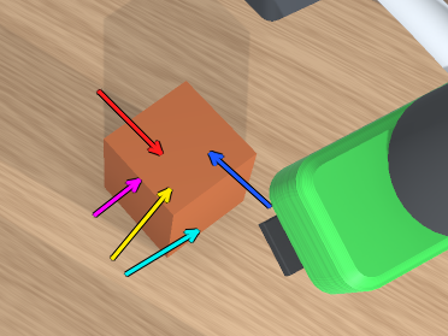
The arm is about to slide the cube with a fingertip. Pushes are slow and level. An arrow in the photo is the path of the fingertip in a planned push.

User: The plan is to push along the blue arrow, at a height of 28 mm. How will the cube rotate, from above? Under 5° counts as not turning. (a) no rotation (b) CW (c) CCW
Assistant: c
